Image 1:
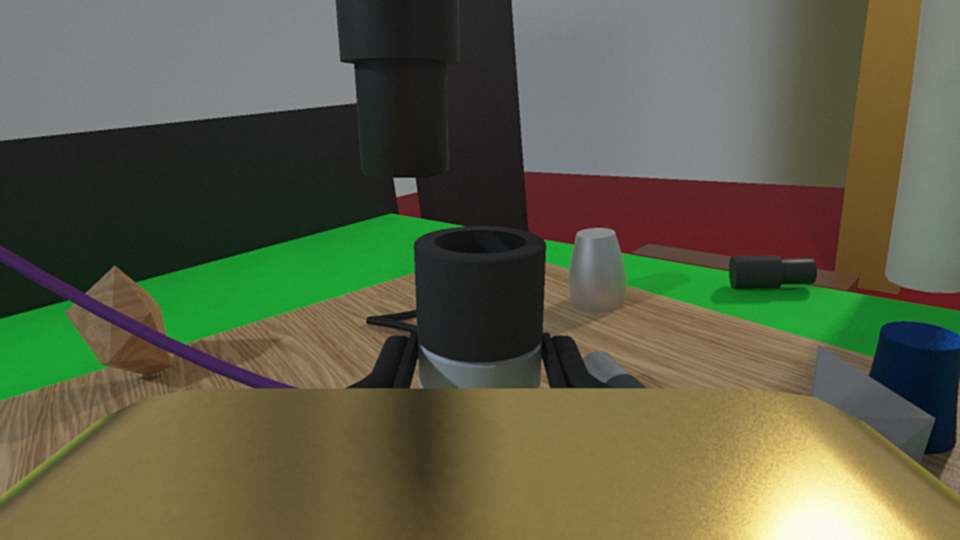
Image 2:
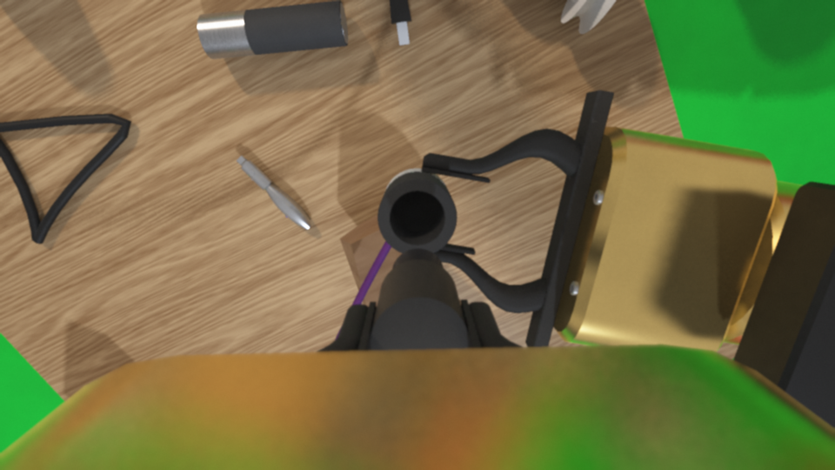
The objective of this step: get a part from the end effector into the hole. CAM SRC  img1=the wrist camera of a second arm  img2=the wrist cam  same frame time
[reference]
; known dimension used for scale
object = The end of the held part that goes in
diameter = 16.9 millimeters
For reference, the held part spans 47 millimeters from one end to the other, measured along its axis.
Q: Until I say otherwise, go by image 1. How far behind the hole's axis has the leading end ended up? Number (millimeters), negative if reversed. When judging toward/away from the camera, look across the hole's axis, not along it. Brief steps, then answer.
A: Image 1: leading end at [405, 172], hole at [480, 240]
Image 2: leading end at [417, 272], hole at [417, 218]
Let g be the gap along the axis, d the offset away from image 1's camera, and s the offset to the right in image 1
s ≈ -14.7 mm
In image 1 it looks 13.4 mm out along the axis: 0.97 g + 0.26 d + 0.02 s = 13.4
In image 2 it looks -0.3 mm across the axis (right is positive): -0.99 d + 0.12 s = -0.3
Solving: g = 14.5 mm, d = -1.5 mm
Answer: -1.5

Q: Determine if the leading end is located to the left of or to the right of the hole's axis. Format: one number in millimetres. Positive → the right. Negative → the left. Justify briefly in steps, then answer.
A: Leading end at [405, 172], hole at [480, 240]
Gap along the axis ≈ 14.5 mm
Pushed straight in, it lands at [408, 244]
Its miss has a component of 71.3 px to the left
Scale that way ≈ 4.85 px/mm
Offset = 71.3 / 4.85 = 14.7 mm
Answer: -14.7
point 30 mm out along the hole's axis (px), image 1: [480, 89]
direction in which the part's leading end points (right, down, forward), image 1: [0.00, 0.95, 0.31]
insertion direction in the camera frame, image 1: [0.00, 0.95, 0.31]
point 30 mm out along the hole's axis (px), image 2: [418, 241]
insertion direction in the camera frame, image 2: [-0.01, -0.25, 0.97]
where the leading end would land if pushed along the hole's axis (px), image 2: [417, 259]
